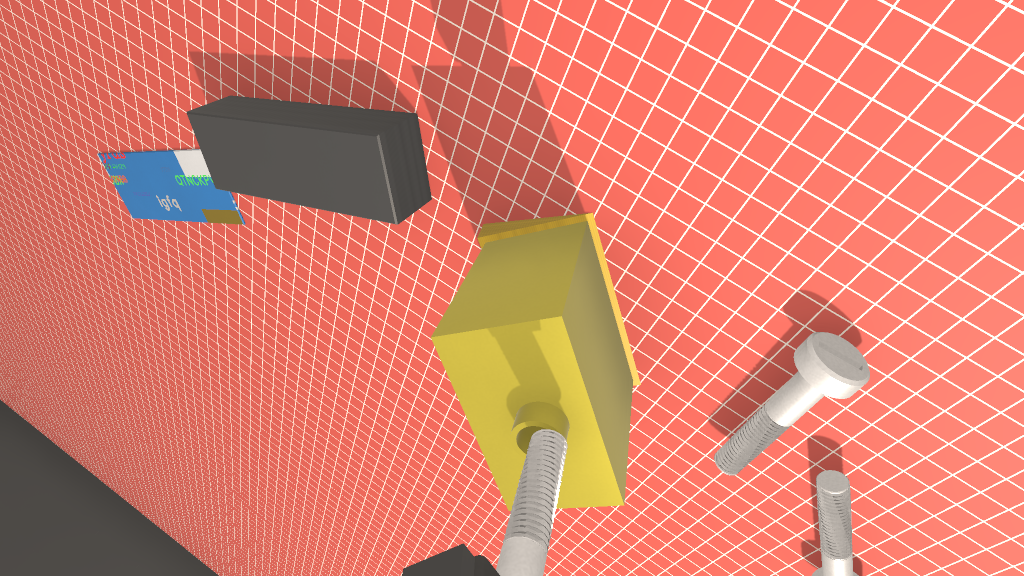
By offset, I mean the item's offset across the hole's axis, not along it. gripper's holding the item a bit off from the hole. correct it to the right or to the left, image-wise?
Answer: to the left
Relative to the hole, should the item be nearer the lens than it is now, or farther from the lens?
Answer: Farther
